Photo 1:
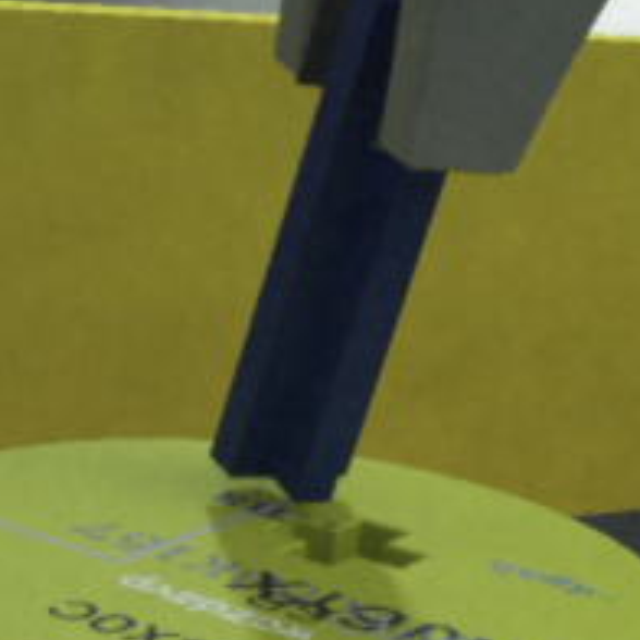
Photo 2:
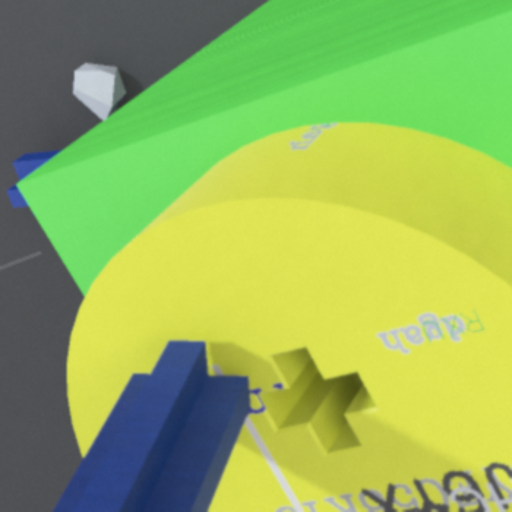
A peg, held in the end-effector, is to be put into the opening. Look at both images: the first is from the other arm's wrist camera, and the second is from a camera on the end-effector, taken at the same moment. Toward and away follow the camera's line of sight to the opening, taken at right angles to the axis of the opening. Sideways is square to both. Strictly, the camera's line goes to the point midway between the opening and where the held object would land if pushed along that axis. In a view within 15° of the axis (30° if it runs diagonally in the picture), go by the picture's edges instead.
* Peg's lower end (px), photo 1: x=277, y=468
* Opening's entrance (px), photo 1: x=345, y=541
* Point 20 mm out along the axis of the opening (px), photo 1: x=366, y=376
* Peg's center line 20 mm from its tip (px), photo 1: x=324, y=324
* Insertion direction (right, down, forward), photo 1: [-0.13, 0.97, 0.23]
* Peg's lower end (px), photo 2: x=193, y=387
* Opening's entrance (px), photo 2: x=315, y=403
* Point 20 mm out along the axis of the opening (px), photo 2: x=252, y=496
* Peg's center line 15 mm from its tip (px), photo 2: x=161, y=453
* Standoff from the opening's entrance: 3.3 mm
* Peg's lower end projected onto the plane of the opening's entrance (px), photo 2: x=204, y=374
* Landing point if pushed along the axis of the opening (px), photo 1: x=274, y=493
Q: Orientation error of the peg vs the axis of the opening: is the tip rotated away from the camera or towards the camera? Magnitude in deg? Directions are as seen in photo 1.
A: 9° away
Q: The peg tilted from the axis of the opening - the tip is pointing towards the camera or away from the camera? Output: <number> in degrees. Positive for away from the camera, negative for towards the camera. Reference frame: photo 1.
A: 9
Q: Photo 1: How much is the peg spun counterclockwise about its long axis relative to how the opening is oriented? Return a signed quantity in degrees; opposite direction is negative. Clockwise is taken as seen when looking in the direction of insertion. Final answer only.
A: -25
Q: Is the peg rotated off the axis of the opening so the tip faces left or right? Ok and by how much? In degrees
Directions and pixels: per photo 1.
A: 10° left
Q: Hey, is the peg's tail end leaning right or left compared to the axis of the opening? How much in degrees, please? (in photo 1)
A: 10° right
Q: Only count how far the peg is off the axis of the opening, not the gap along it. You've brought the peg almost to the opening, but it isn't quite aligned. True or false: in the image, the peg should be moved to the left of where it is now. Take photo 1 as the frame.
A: False
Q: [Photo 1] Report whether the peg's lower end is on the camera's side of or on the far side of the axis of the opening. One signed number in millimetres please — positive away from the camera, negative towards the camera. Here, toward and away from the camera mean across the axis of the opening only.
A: 15.7
